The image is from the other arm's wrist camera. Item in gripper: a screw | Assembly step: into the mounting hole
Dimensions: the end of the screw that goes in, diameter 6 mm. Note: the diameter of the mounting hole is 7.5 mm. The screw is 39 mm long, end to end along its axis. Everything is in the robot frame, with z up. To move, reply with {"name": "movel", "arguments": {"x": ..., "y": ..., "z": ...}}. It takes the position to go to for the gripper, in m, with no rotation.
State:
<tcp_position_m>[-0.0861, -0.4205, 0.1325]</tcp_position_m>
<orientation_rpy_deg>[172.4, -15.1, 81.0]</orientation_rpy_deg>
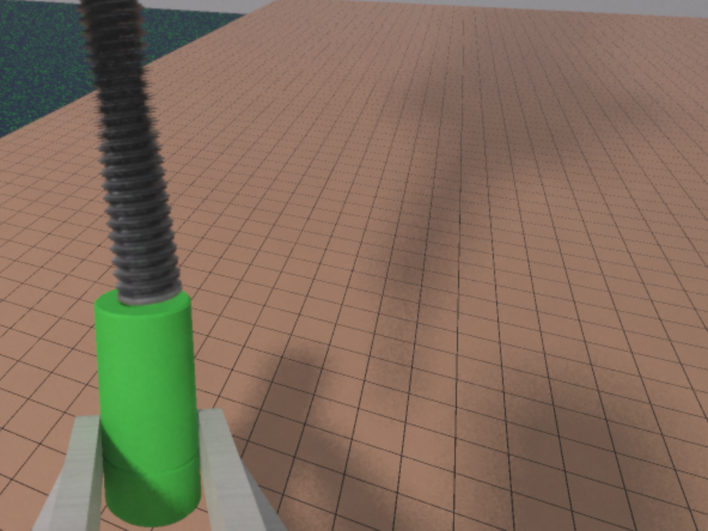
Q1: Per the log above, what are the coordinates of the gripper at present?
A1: [-0.0861, -0.4205, 0.1325]
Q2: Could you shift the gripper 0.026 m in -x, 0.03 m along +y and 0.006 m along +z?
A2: {"name": "movel", "arguments": {"x": -0.1121, "y": -0.3905, "z": 0.1385}}
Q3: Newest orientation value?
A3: [172.4, -15.1, 81.0]
